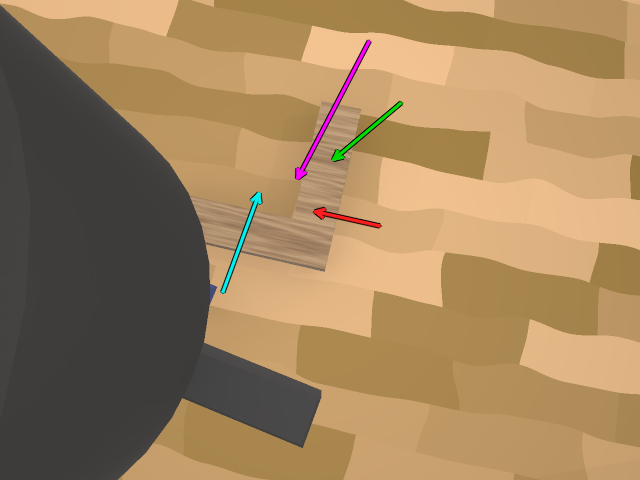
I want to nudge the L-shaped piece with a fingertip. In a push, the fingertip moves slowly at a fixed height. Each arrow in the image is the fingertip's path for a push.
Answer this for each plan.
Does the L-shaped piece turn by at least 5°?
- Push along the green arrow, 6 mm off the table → Yes.
